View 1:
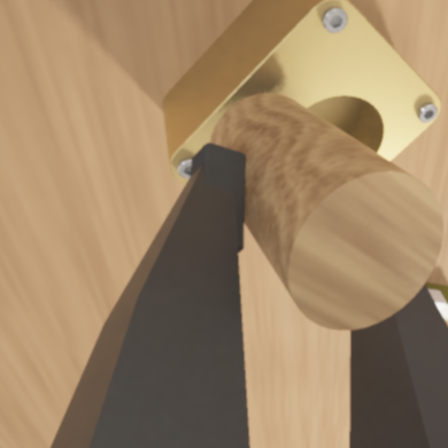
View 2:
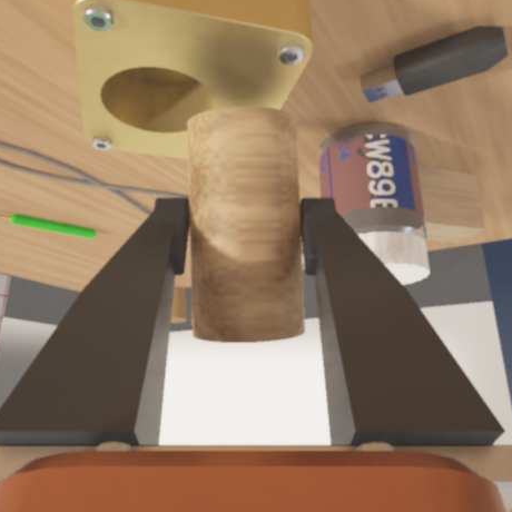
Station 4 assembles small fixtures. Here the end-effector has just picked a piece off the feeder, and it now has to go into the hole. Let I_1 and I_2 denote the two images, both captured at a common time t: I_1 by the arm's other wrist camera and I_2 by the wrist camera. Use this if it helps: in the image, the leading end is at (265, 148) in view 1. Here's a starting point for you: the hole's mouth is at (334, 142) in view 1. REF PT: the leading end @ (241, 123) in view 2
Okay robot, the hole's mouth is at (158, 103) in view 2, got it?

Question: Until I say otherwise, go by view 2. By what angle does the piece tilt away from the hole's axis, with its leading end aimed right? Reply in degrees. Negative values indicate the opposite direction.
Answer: -4
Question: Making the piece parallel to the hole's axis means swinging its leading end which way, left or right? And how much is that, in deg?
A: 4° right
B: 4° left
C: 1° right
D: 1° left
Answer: A
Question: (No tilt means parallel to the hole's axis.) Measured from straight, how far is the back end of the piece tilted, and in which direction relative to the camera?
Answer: 17°, away from the camera
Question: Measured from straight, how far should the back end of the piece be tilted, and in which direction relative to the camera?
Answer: 17°, toward the camera
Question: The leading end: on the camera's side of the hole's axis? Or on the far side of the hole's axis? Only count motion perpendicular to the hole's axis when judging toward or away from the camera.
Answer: Camera's side
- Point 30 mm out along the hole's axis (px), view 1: (375, 214)
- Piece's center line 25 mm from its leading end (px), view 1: (303, 187)
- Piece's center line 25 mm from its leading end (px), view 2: (245, 221)
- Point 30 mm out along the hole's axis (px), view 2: (150, 206)
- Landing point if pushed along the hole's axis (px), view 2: (242, 94)
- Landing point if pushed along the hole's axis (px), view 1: (258, 129)
